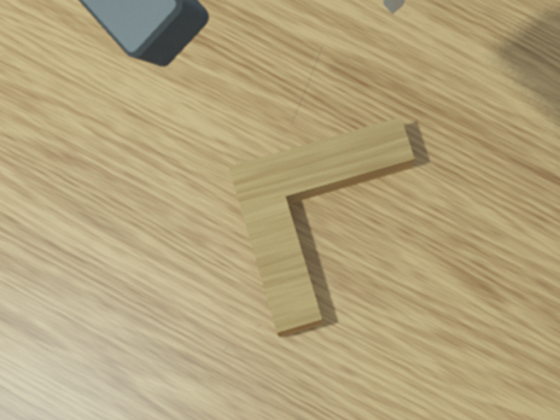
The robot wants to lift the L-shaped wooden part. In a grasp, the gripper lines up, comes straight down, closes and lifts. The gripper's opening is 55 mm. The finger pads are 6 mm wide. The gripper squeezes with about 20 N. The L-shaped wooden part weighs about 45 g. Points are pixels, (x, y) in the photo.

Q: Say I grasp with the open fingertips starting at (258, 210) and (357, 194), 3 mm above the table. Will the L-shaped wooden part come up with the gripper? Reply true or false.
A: false
